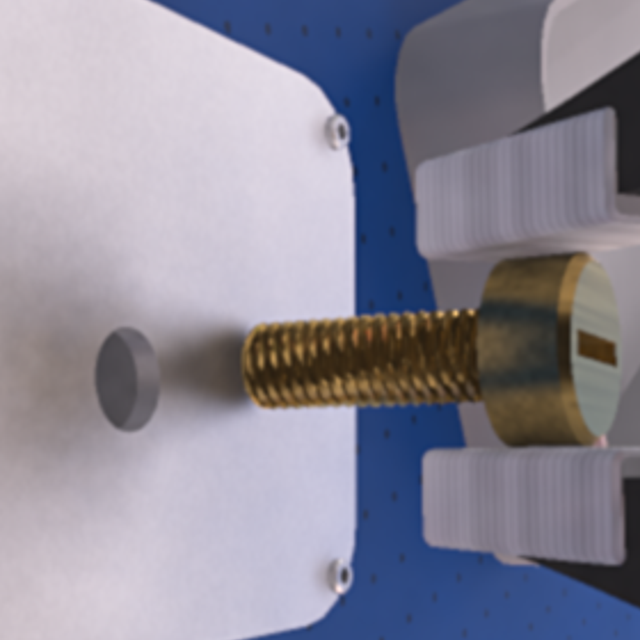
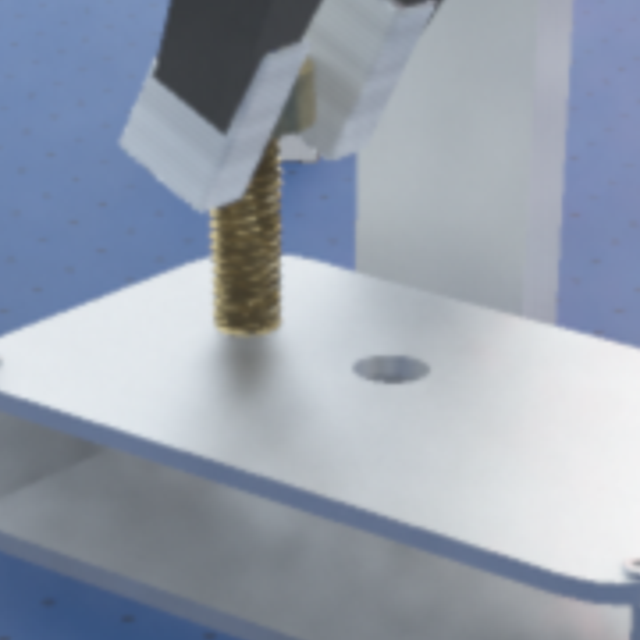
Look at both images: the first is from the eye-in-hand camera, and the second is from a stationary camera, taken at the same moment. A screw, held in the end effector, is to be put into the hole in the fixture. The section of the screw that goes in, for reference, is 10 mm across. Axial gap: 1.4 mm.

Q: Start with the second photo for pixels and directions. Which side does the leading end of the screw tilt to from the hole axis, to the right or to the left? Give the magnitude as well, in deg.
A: right, 1 deg
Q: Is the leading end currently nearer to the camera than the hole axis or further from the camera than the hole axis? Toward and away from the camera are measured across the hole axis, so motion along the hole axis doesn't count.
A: further
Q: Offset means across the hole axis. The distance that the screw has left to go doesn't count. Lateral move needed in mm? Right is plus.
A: 19.6 mm
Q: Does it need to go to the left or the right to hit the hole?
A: right
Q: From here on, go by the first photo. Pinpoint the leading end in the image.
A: x=262, y=366
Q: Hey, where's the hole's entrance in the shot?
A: x=128, y=379
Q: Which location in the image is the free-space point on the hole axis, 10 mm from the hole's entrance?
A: x=212, y=375
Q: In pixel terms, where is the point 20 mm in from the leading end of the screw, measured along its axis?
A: x=427, y=357
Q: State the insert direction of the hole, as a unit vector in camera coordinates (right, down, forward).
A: [-0.82, 0.02, 0.57]
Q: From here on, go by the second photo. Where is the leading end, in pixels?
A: x=247, y=325
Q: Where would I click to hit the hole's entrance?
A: x=391, y=368
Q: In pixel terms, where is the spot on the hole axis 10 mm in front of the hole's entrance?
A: x=393, y=299
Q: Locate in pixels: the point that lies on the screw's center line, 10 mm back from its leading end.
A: x=246, y=256
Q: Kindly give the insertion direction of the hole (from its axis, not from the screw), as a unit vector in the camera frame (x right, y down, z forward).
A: [-0.05, 0.92, 0.40]
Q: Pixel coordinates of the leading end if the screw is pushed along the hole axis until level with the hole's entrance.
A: x=247, y=335
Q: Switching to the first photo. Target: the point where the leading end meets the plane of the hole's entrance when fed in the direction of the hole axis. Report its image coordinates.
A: x=251, y=367
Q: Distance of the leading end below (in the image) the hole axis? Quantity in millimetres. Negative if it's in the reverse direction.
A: -0.6
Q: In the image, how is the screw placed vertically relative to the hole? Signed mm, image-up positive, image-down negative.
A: +0.6 mm
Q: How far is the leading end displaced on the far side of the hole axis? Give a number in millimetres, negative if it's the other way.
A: 22.7
